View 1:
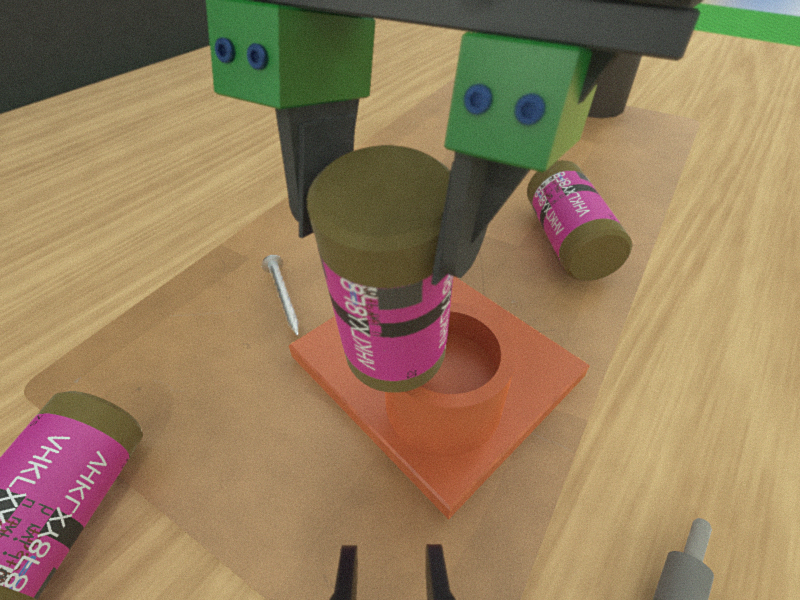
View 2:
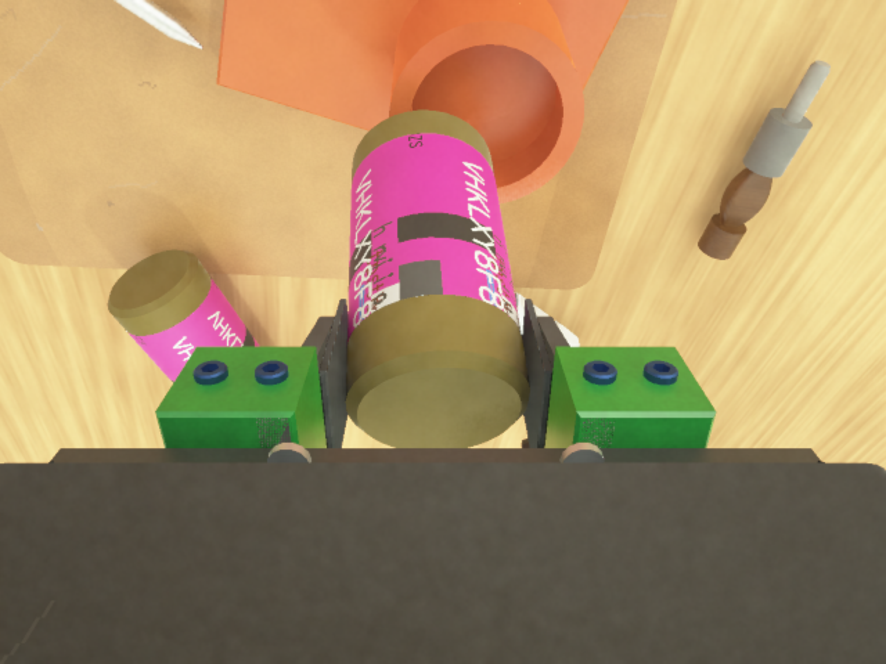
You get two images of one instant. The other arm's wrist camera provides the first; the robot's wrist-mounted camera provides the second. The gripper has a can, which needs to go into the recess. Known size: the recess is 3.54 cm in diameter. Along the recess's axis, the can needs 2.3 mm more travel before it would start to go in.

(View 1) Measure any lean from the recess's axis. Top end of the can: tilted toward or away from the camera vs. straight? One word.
toward
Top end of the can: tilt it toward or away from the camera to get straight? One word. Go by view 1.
away
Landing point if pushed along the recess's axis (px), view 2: [421, 161]
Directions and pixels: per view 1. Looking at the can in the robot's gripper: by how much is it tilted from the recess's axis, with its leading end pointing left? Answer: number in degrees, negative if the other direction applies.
-0.3
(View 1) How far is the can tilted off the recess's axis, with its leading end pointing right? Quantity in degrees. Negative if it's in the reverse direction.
0.3
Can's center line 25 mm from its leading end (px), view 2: [427, 240]
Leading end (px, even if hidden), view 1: [395, 349]
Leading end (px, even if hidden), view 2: [421, 166]
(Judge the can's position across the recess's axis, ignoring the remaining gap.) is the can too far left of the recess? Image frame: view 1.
yes
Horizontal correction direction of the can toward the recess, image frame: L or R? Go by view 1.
R
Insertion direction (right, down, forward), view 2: [0.00, -0.72, 0.69]
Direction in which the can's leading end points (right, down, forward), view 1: [0.03, 0.59, 0.81]
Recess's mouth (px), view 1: [448, 349]
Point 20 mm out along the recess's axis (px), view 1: [452, 308]
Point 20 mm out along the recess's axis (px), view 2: [491, 168]
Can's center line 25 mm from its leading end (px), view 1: [392, 305]
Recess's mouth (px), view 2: [486, 123]
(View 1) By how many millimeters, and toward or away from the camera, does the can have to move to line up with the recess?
2.5 mm away from the camera.
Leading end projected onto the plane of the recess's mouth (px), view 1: [395, 353]
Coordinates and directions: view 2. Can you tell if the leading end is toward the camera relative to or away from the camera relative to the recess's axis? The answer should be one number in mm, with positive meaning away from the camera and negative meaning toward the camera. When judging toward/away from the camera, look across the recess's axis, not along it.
9.0
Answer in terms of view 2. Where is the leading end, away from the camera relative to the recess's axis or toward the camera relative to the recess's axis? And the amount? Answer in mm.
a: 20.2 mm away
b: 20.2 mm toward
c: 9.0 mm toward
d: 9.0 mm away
d
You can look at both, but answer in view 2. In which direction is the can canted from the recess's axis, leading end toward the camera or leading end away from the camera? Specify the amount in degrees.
7.9° toward
